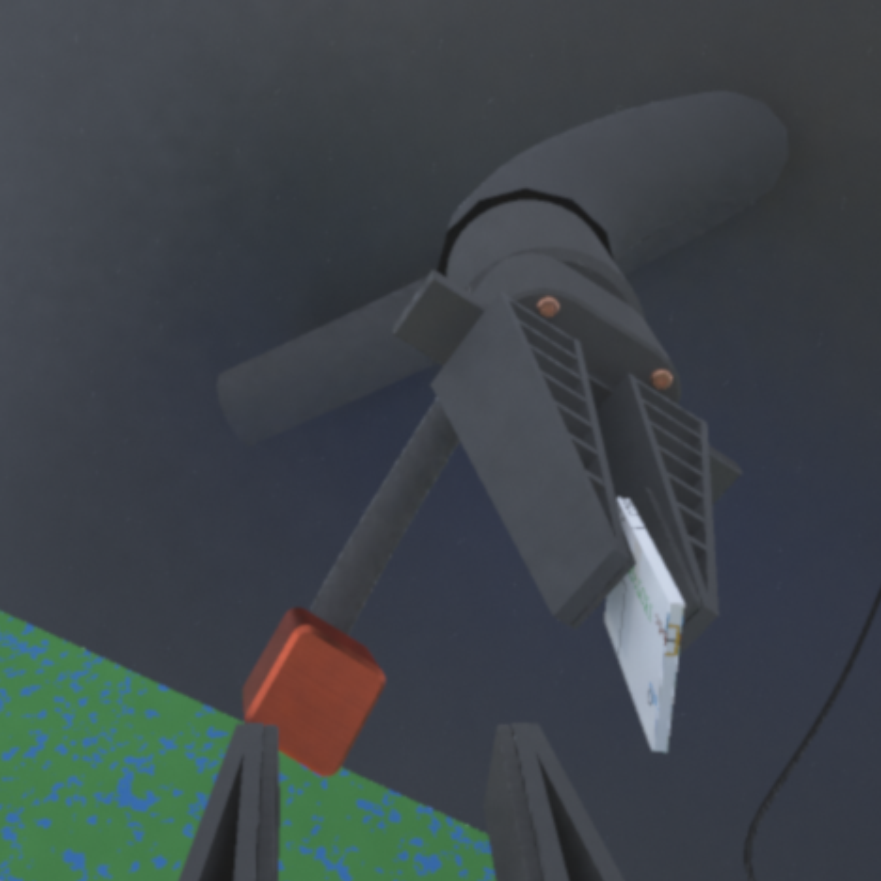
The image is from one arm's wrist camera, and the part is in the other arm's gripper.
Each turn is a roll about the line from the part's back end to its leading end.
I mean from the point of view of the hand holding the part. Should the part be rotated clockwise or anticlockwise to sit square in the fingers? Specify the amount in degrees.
31° anticlockwise
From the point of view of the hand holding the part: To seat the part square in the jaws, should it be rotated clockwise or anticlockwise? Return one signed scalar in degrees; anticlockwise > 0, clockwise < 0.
31
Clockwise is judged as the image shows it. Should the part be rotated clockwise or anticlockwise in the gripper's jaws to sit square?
clockwise
